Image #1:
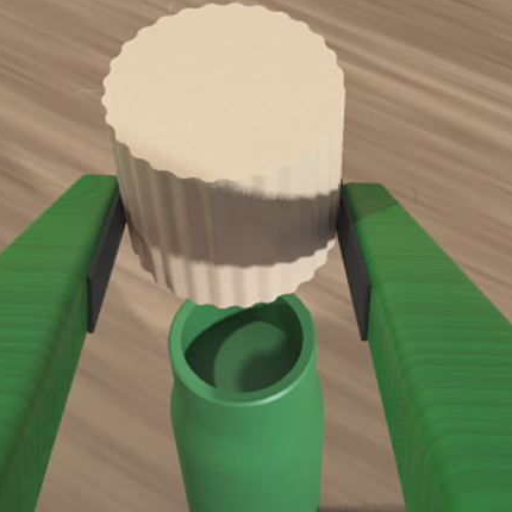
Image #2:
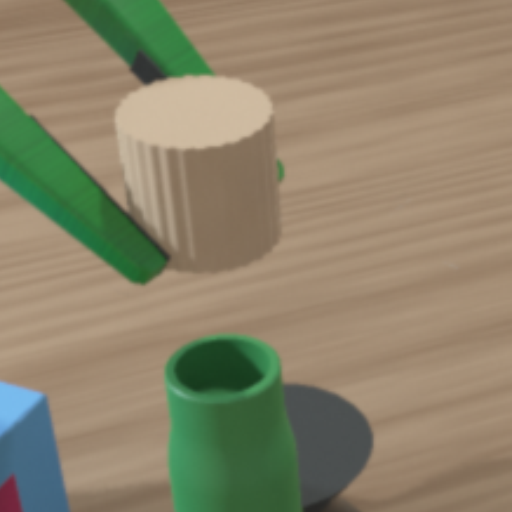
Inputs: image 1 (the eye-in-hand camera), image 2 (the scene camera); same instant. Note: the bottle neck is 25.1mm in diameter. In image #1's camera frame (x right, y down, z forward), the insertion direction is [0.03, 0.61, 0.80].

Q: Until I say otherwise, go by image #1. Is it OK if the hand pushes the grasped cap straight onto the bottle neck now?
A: Yes. It's lined up and straight, so slide it straight on.
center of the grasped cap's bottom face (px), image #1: (233, 218)
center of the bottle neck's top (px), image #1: (242, 337)
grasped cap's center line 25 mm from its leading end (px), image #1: (224, 101)
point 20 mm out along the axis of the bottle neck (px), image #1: (237, 272)
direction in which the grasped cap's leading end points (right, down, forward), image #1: [0.03, 0.61, 0.79]
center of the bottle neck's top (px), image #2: (222, 366)
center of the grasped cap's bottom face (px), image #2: (208, 233)
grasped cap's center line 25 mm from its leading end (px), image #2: (196, 123)
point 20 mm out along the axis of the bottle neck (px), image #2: (213, 289)
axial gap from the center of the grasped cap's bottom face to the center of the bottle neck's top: 33.8 mm
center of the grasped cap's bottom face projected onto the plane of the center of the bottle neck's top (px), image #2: (222, 366)
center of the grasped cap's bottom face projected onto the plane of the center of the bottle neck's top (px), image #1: (242, 337)
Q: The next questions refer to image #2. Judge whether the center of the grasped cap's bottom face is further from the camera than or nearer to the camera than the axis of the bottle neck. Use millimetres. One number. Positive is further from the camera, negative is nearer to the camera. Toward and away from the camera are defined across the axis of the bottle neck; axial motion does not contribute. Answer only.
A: -0.1
